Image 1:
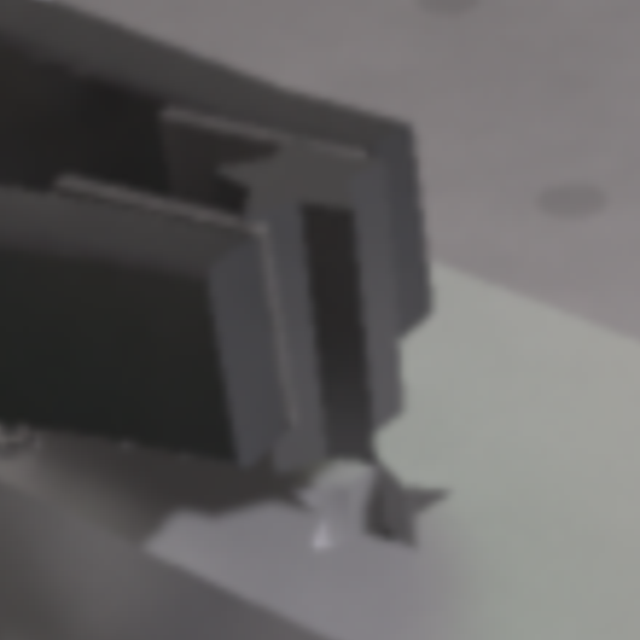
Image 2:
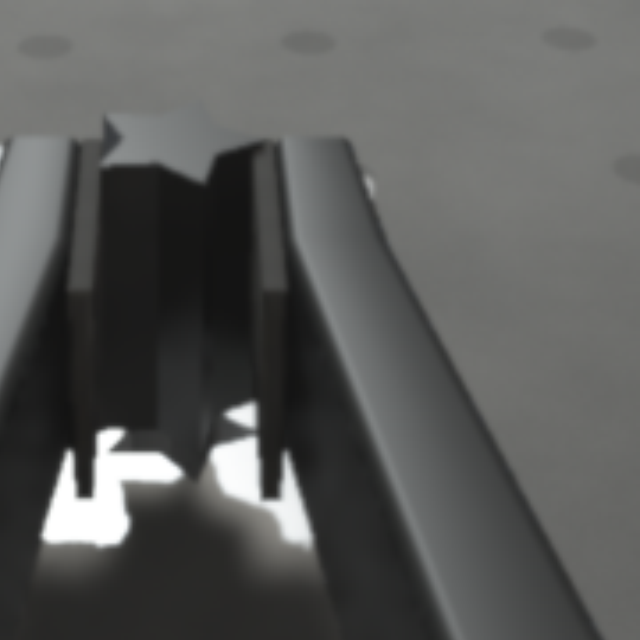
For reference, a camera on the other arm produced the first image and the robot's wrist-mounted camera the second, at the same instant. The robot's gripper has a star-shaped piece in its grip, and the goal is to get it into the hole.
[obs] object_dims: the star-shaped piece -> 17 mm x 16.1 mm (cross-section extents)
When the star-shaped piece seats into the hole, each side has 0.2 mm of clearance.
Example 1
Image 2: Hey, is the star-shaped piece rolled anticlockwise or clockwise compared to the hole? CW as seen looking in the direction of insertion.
Anticlockwise
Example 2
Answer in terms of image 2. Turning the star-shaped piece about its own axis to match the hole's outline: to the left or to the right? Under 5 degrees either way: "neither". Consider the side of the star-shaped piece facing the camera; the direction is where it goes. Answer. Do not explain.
Left
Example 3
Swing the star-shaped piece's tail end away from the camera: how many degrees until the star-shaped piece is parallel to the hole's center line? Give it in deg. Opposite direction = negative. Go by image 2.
0
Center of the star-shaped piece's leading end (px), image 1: (325, 432)
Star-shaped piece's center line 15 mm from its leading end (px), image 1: (312, 308)
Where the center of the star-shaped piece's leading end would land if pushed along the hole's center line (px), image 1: (331, 489)
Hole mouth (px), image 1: (371, 507)
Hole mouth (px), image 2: (179, 427)
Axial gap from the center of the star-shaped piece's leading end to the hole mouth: 7.3 mm
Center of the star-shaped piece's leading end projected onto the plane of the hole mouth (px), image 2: (172, 461)
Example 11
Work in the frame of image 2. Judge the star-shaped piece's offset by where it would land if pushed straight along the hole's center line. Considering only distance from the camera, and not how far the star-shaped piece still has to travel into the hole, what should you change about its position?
Move it farther from the camera
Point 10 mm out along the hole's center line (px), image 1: (364, 427)
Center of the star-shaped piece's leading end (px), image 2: (172, 400)
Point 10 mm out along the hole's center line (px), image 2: (179, 345)
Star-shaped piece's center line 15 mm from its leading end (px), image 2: (173, 271)
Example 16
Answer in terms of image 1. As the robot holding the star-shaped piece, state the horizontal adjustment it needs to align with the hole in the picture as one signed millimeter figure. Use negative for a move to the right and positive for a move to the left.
-4.0 mm
